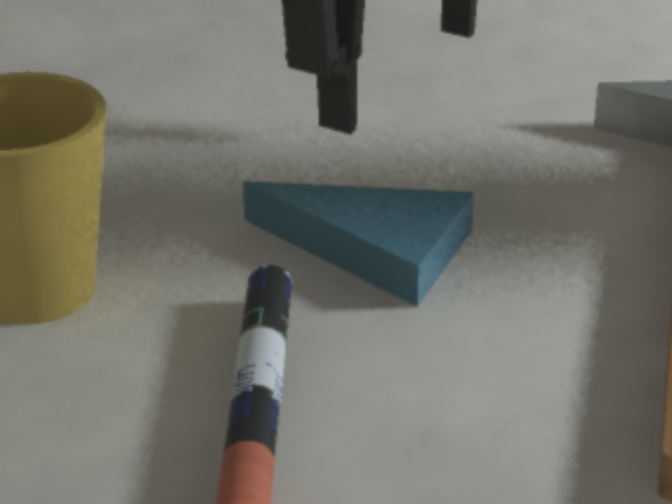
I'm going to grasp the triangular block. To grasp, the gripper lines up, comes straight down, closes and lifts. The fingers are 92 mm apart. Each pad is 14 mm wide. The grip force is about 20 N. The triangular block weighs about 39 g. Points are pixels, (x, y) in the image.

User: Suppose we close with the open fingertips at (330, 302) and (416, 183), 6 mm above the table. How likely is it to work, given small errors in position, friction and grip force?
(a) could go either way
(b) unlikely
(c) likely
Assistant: c
